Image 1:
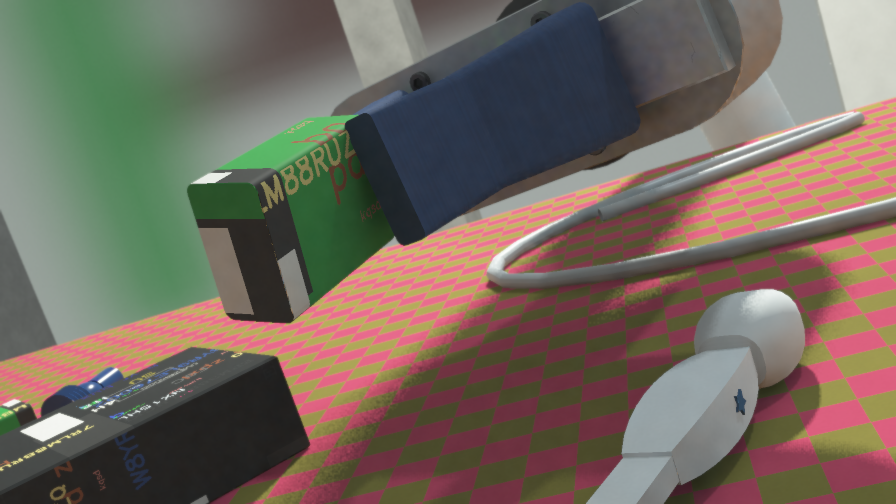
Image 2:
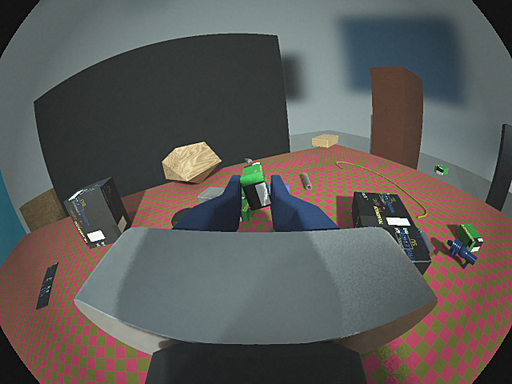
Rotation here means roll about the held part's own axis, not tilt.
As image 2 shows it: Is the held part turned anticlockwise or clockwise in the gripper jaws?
Anticlockwise
